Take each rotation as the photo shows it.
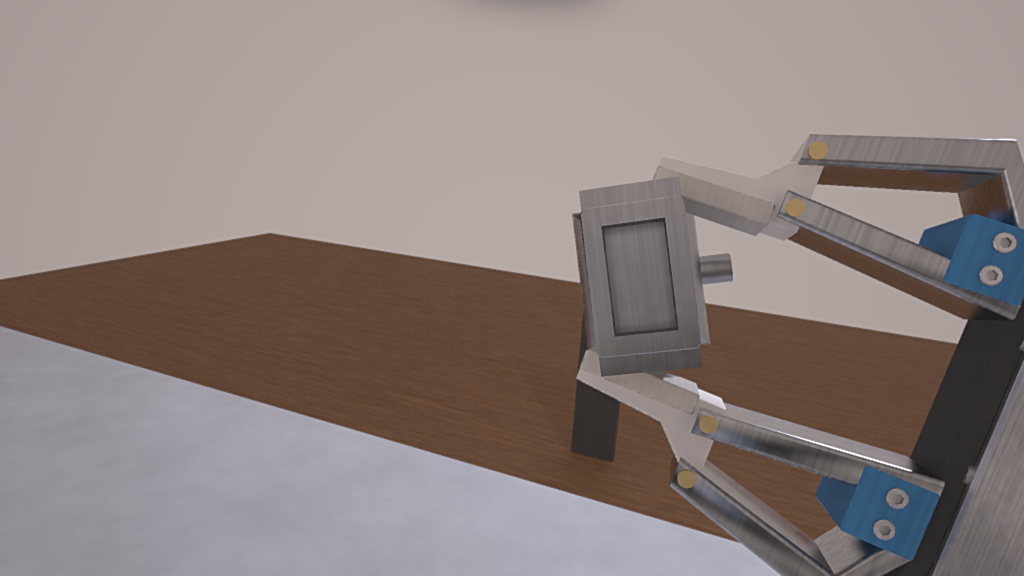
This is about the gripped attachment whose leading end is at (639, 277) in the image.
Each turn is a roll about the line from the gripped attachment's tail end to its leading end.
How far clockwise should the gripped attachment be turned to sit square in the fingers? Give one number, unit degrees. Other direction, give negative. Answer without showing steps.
28
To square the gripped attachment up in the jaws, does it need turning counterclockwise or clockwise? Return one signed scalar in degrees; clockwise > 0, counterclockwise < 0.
28
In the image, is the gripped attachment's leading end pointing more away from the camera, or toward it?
Toward
